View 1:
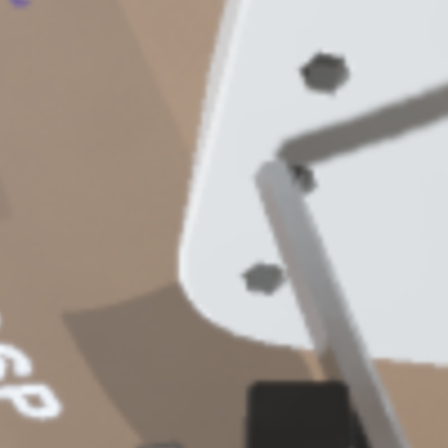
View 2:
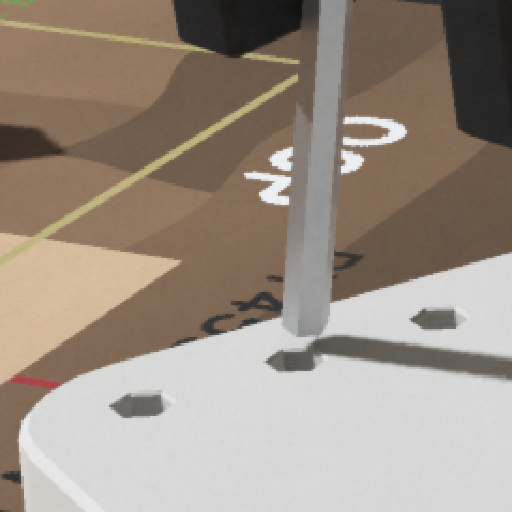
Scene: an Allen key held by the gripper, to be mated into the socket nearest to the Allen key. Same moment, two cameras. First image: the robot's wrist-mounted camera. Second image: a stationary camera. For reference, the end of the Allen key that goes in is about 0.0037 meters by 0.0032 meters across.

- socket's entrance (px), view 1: [294, 184]
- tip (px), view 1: [272, 172]
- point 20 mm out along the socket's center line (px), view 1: [289, 337]
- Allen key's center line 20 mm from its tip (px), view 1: [335, 336]
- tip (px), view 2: [304, 325]
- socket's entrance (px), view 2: [296, 359]
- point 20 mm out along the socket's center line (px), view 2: [281, 116]
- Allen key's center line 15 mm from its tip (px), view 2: [316, 169]
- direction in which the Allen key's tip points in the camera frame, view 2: [-0.16, 0.85, 0.50]
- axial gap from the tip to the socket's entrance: 1 mm
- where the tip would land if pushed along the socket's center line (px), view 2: [306, 342]
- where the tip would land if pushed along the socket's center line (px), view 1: [273, 162]
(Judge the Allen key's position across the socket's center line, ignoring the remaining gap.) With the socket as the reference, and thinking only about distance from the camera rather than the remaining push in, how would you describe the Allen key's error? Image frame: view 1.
Closer to the camera than the target
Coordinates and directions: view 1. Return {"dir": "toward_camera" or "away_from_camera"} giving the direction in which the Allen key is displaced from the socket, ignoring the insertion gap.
{"dir": "toward_camera"}
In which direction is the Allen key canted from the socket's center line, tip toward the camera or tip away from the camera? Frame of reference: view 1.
toward
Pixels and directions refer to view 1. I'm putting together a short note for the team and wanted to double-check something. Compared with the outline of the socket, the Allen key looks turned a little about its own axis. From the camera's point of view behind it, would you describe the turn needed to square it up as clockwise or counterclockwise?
Clockwise
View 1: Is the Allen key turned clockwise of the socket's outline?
No.
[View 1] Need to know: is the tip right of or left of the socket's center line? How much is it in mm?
left, 2 mm
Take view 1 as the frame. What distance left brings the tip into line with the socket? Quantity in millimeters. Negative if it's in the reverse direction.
-2
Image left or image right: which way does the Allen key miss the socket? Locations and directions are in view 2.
Image right
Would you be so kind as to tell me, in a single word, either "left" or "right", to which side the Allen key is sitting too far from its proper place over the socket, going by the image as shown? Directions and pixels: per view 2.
right
